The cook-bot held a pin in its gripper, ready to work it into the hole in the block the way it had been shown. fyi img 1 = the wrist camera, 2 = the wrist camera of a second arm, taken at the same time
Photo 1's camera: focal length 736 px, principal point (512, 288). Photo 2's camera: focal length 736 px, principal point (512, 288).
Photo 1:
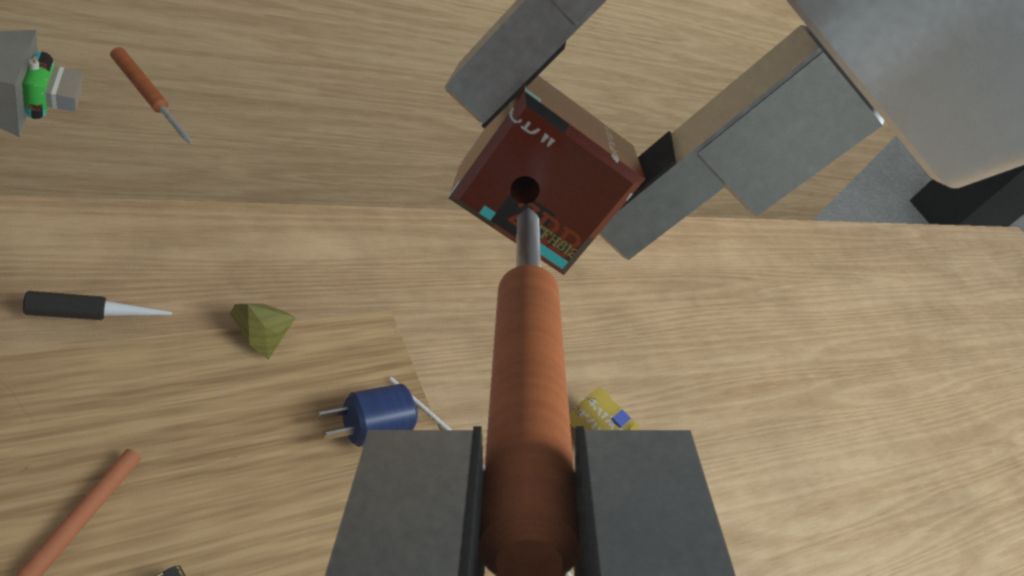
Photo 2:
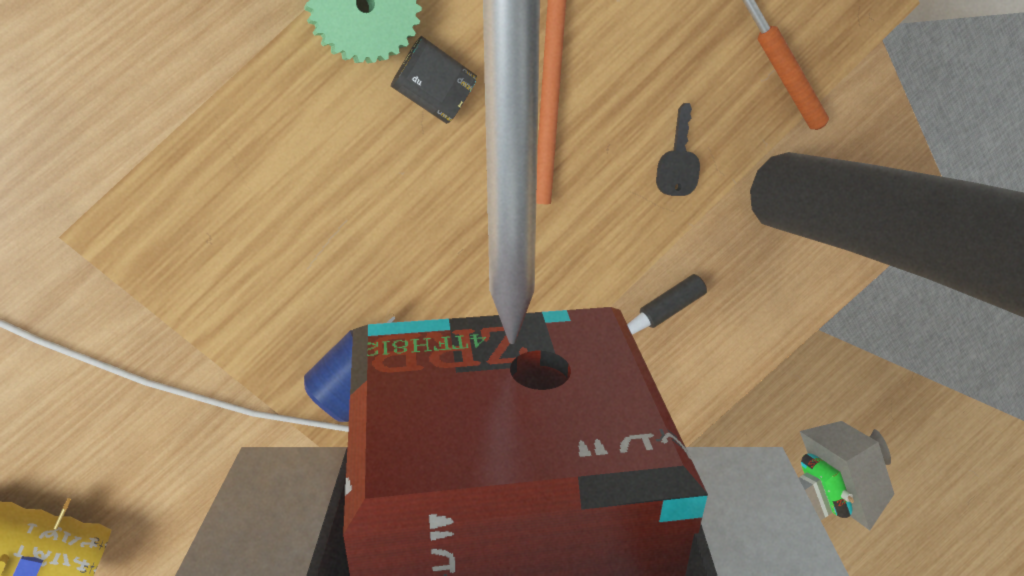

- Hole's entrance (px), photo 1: (525, 190)
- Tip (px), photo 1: (528, 208)
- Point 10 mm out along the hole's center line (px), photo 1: (523, 205)
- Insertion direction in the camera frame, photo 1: [0.05, -0.46, 0.89]
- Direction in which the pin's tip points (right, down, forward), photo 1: [0.02, -0.46, 0.89]
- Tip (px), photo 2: (512, 341)
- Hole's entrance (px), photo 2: (540, 369)
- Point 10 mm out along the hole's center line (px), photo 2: (544, 295)
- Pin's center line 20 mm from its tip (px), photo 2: (511, 181)
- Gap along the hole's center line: 2.2 mm
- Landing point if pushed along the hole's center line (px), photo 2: (511, 356)
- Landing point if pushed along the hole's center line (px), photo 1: (528, 205)
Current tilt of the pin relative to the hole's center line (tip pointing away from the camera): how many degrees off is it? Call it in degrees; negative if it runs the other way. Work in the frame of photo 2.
1
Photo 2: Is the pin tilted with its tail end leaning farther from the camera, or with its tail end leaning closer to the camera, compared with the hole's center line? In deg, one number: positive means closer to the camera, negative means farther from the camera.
1
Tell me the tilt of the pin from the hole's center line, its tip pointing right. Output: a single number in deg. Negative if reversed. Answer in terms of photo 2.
1
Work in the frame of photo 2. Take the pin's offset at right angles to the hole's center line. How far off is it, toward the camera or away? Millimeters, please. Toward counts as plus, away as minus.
-2.1 mm
